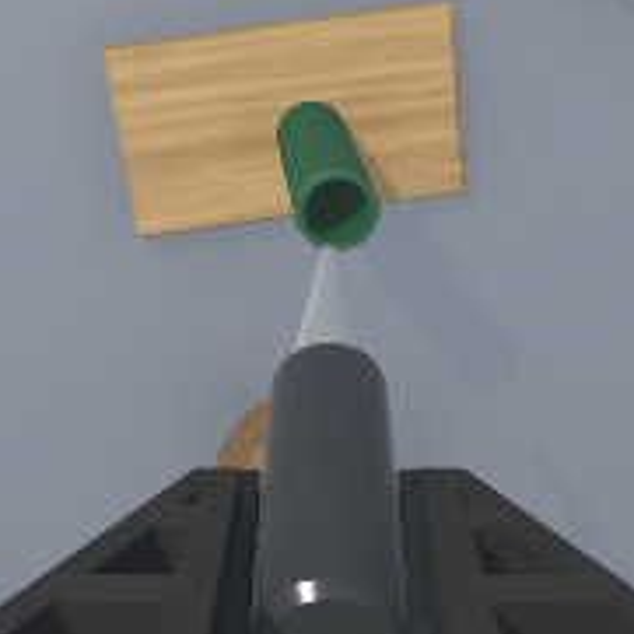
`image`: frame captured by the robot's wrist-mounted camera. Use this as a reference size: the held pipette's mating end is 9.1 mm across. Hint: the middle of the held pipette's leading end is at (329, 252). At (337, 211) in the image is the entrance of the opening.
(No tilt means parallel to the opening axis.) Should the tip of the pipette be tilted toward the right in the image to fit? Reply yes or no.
no
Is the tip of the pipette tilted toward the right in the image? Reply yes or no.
yes
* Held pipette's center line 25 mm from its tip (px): (329, 336)
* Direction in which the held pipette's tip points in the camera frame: [0.00, -0.46, 0.89]
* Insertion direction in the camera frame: [-0.10, -0.44, 0.89]
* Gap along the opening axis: 15.9 mm
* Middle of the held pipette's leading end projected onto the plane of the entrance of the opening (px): (317, 213)
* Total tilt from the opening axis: 6 degrees
